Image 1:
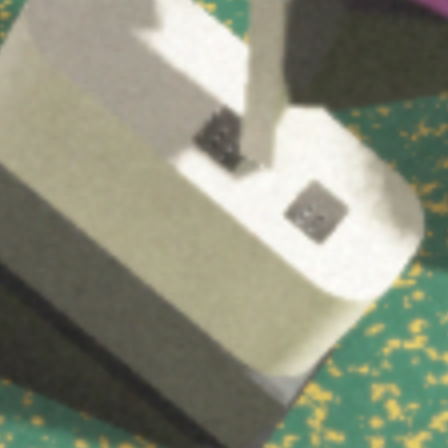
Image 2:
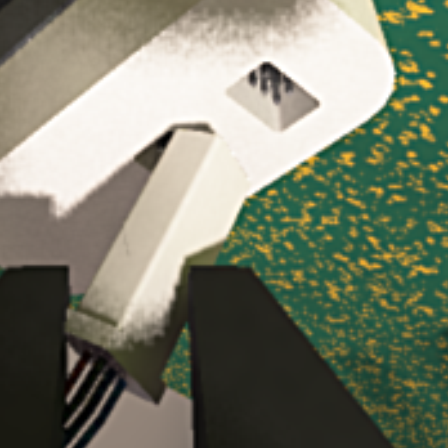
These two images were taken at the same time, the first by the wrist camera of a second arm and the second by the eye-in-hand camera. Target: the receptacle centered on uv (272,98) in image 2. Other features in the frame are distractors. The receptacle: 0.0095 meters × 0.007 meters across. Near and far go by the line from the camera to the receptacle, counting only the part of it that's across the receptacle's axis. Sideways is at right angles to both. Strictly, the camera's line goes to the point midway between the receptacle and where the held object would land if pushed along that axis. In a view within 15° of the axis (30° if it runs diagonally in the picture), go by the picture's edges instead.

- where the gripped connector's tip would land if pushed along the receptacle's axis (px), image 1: [268, 166]

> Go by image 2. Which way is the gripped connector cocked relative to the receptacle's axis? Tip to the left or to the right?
right

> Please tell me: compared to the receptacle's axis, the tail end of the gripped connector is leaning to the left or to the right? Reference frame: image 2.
left

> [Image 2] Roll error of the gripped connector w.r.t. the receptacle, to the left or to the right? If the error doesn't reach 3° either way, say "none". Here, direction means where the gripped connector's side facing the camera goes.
right

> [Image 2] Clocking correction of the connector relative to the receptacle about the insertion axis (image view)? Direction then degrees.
CCW 20 deg

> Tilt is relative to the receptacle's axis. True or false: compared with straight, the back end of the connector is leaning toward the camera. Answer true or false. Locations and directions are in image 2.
false

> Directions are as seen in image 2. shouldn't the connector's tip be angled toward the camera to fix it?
no

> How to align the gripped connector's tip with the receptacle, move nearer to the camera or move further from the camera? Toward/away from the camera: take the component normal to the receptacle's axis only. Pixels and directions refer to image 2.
nearer

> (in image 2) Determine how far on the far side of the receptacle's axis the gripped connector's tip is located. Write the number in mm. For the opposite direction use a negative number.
+5.1
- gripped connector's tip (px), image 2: [214, 154]
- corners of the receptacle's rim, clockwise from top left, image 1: [312, 175], [352, 208], [321, 249], [280, 215]

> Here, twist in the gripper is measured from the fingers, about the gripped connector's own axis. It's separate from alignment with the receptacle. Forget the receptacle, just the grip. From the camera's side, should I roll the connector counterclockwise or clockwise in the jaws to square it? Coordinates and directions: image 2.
clockwise
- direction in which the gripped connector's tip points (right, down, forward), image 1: [-0.09, 0.80, 0.59]
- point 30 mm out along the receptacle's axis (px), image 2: [307, 357]
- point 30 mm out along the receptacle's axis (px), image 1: [428, 81]
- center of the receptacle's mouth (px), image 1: [316, 211]
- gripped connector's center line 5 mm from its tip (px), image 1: [282, 120]
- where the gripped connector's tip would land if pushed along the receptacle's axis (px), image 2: [213, 133]
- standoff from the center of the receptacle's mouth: 3.2 mm
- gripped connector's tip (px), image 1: [279, 153]
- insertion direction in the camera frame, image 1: [-0.45, 0.46, 0.76]
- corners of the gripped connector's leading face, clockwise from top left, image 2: [175, 126], [221, 133], [254, 183], [209, 174]

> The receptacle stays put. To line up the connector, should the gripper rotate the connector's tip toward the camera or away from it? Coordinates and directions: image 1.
Rotate the tip 10° away from the camera.

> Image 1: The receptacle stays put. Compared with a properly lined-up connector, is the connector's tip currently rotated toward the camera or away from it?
The tip is rotated 10° toward the camera.

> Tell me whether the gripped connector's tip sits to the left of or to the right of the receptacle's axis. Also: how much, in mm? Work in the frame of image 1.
8.8 mm left
